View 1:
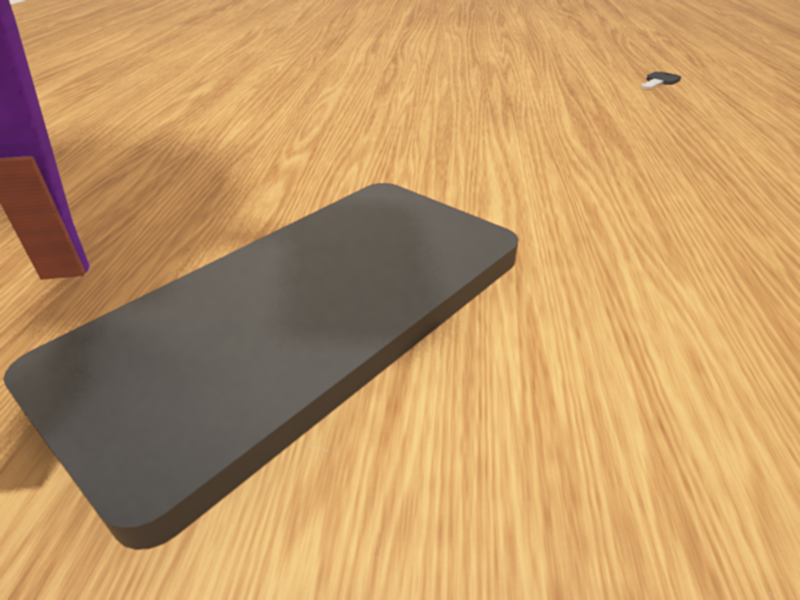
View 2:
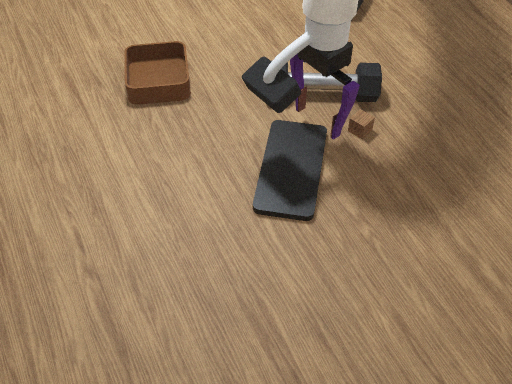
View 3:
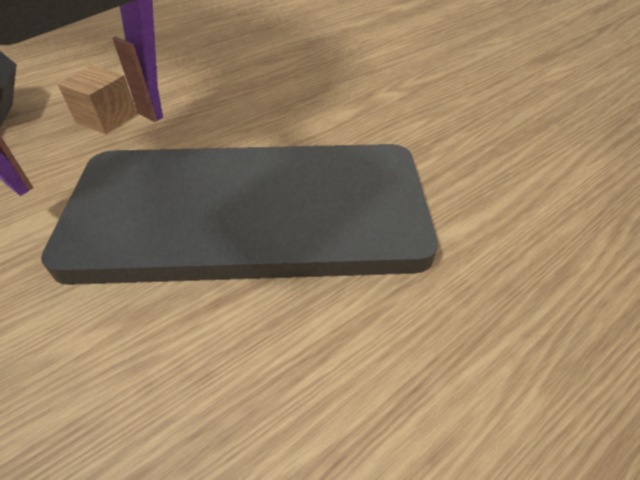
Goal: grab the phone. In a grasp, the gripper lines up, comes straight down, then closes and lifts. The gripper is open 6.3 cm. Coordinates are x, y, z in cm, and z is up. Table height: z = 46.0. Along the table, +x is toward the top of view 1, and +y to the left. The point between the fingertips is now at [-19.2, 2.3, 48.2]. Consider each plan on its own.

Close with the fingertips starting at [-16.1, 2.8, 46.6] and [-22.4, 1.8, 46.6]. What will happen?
A finger catches its edge, and pushes it aside.

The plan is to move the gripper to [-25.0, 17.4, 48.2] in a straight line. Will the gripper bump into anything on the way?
Yes

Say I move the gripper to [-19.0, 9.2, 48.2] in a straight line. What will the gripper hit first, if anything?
The cube

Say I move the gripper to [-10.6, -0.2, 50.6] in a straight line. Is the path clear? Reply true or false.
true

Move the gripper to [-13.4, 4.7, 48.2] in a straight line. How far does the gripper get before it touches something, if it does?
All the way

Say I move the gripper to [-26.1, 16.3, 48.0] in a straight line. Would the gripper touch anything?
Yes.
